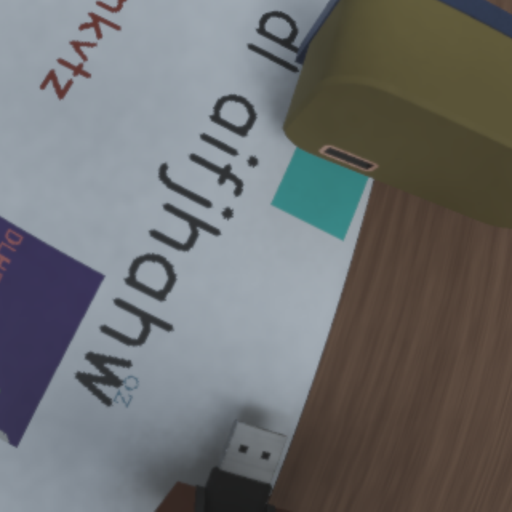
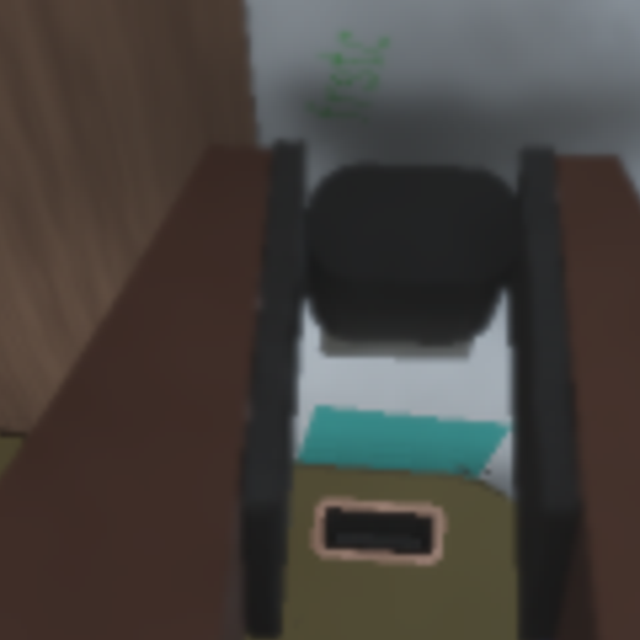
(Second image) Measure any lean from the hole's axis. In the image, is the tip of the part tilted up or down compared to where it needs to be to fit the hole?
up
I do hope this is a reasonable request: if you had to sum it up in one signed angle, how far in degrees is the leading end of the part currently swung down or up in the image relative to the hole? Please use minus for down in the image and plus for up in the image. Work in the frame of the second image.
+6°
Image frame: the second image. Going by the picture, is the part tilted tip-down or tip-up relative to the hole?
tip-up
